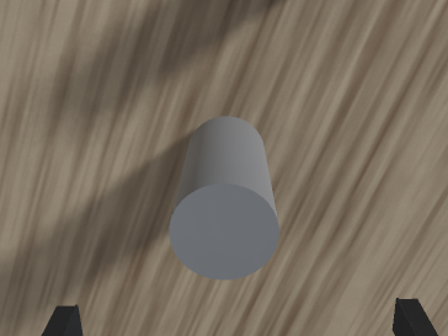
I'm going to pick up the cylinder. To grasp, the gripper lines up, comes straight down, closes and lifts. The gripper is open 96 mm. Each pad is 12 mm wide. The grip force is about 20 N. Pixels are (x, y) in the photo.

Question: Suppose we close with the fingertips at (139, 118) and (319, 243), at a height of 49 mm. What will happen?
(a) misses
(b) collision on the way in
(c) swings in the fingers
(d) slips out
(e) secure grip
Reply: e
